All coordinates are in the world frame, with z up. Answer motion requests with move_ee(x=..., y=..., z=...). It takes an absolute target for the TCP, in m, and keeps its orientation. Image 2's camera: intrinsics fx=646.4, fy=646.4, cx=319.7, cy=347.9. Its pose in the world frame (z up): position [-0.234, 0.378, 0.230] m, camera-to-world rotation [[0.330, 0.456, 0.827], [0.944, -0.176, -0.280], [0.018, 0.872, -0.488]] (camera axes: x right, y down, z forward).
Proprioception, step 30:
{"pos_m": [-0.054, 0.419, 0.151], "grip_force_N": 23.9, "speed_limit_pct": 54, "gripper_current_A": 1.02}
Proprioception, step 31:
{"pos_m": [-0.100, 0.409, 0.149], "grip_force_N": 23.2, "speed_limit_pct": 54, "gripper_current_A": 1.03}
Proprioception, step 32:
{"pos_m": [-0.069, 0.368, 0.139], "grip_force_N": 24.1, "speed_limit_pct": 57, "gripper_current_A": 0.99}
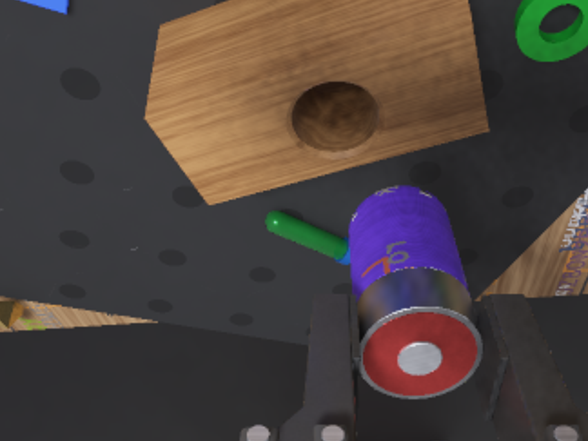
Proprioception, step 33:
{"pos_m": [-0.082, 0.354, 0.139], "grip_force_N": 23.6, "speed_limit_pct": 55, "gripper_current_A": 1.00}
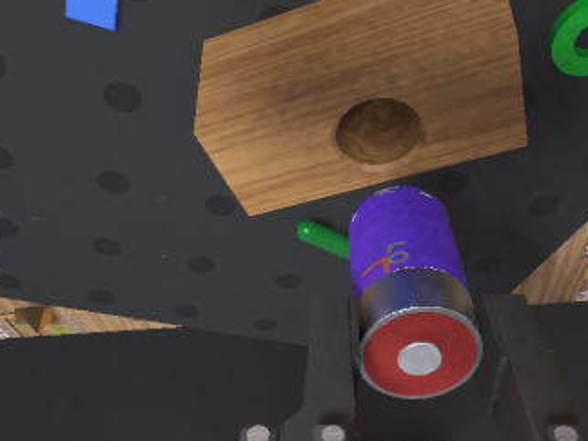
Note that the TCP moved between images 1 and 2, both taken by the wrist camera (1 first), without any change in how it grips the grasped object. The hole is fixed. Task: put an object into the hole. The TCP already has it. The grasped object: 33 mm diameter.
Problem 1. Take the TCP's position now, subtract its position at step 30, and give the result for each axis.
[-0.028, -0.065, -0.012]

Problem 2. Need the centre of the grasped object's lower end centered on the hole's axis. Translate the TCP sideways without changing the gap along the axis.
move_ee(x=-0.069, y=0.348, z=0.139)
